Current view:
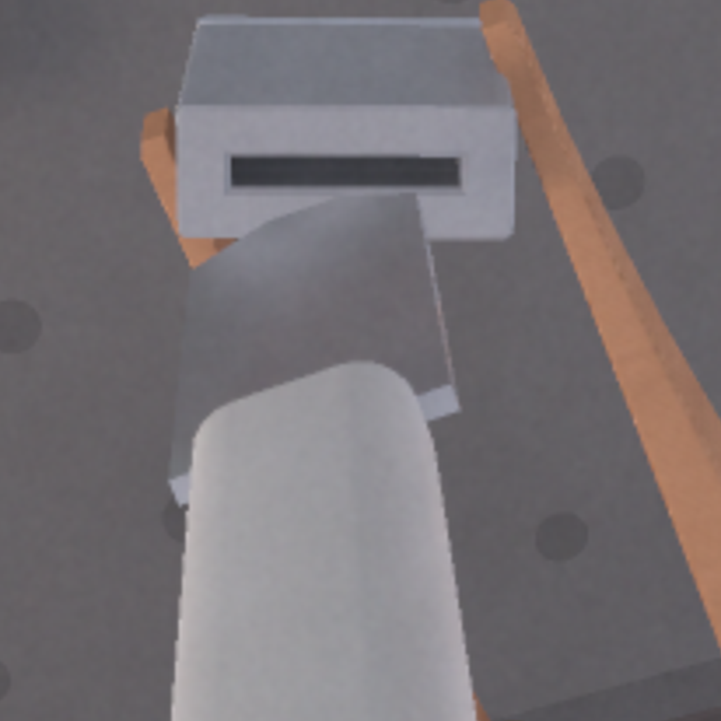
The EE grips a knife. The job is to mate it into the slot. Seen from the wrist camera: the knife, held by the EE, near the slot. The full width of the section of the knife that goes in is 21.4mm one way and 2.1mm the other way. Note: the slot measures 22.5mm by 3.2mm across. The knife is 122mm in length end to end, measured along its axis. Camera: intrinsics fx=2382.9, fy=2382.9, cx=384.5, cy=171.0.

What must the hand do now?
Twist the knife 20° clockwise, as seen from its tail end. Shift the knife 3.8 mm right. Then guide it straight in.
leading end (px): (305, 213)
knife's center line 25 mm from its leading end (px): (309, 309)
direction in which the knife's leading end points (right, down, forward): [-0.04, -0.30, 0.95]
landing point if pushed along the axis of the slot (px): (307, 176)
